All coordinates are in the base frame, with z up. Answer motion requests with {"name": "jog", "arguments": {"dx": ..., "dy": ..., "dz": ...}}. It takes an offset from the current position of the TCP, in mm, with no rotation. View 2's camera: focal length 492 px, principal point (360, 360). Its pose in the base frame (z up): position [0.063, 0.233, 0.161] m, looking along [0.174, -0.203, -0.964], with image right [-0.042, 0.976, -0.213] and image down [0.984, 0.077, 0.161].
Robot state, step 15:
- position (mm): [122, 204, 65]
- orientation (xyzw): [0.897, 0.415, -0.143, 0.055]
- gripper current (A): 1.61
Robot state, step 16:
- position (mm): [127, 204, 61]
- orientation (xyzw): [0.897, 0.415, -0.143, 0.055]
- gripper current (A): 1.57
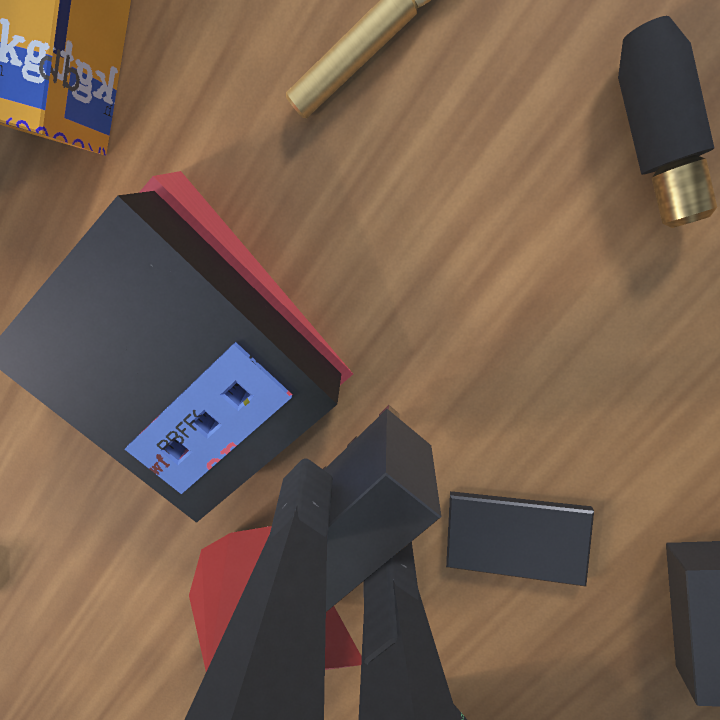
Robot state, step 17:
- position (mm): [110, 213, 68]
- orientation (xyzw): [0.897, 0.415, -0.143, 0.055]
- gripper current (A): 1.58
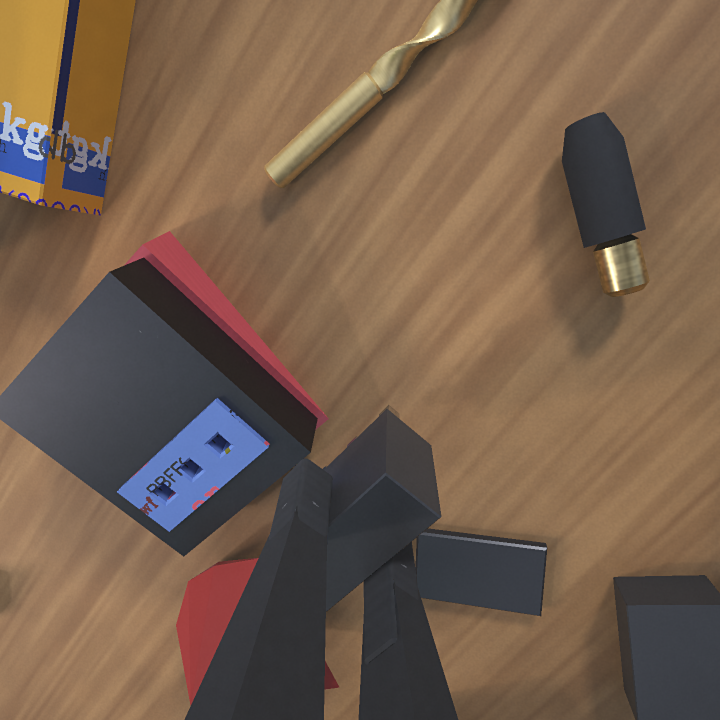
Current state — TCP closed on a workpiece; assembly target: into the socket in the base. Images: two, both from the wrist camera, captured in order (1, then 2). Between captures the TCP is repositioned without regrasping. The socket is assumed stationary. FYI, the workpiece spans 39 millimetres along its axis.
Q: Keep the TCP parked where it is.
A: {"name": "jog", "arguments": {"dx": 0, "dy": 0, "dz": 0}}

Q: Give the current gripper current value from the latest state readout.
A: 1.58 A
